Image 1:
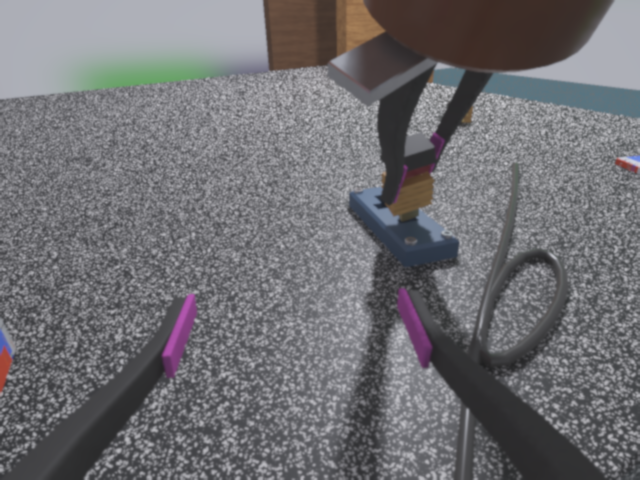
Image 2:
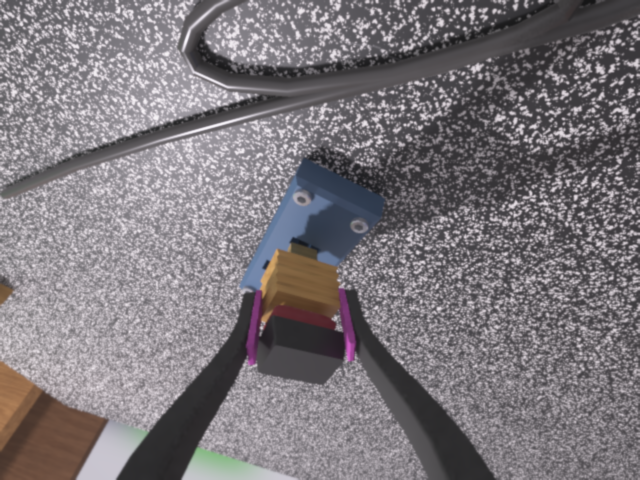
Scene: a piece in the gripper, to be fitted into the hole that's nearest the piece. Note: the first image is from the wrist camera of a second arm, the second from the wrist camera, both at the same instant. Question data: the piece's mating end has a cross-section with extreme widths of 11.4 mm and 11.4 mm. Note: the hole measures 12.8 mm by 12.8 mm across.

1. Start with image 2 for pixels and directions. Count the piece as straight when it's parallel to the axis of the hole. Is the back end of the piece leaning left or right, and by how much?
Right, 13°

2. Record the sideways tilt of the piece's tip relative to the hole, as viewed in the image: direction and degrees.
Left, 13°

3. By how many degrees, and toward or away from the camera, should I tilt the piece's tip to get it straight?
15 degrees, toward the camera.
